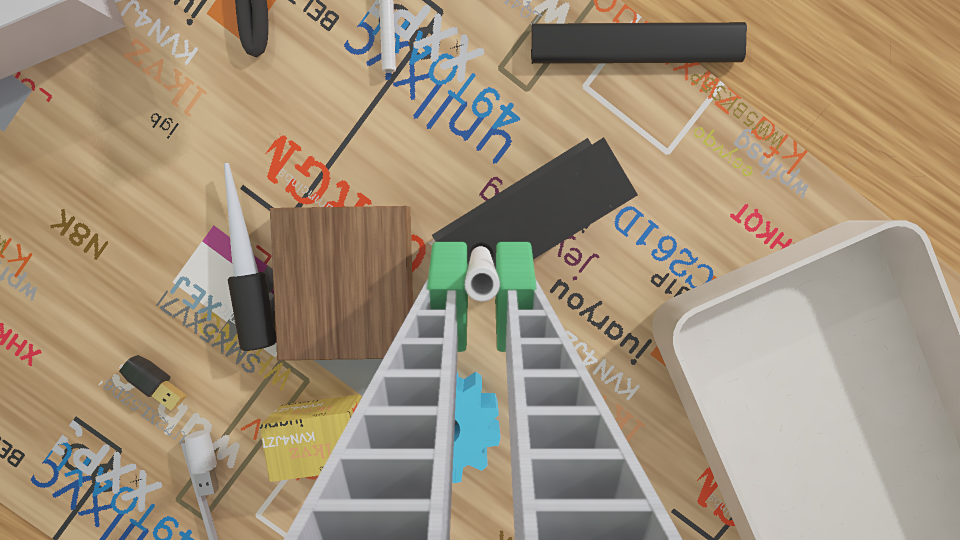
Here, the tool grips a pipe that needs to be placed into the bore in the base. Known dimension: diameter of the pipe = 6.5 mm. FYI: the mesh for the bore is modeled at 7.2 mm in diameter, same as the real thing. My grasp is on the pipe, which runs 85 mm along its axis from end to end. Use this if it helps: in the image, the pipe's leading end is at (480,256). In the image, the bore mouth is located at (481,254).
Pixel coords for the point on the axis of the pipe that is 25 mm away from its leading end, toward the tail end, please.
(480,261)

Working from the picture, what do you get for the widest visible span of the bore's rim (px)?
20

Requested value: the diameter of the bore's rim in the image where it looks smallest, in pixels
20

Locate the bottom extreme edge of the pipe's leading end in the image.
(480,265)

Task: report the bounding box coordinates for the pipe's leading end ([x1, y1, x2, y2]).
[471, 246, 490, 265]

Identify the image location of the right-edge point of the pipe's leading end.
(490,256)

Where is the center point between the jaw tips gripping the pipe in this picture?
(481,274)

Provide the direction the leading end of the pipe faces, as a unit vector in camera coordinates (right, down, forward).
[0.00, -0.09, 1.00]

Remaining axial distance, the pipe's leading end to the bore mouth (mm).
Hard to tell when looking along the axis: probably 0 to 18 mm. A side view would settle it.

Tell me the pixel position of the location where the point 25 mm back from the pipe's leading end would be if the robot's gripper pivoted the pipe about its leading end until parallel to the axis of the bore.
(480,261)

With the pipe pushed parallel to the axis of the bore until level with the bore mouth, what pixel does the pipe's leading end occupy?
(480,254)

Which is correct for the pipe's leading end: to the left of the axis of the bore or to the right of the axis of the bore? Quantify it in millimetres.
0 mm

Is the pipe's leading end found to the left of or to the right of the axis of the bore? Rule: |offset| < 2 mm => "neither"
neither
